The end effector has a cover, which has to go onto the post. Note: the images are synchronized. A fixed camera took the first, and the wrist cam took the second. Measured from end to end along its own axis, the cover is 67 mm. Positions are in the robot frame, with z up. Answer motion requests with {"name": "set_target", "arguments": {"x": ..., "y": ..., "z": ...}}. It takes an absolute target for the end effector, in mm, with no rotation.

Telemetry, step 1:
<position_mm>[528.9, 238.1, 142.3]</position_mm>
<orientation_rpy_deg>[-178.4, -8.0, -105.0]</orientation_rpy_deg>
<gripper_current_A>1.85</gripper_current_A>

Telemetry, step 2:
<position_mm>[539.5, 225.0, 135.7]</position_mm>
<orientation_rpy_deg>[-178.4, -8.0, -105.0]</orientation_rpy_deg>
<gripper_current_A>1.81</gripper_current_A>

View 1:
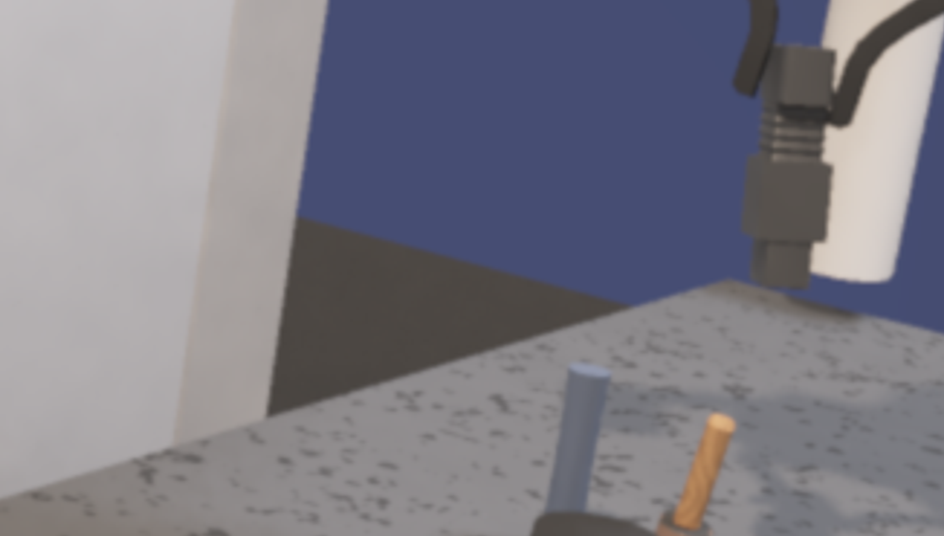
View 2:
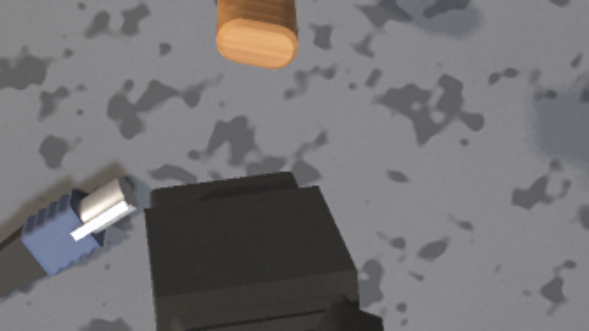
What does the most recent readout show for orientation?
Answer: [-178.4, -8.0, -105.0]
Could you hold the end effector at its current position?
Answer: {"name": "set_target", "arguments": {"x": 539.5, "y": 225.0, "z": 135.7}}
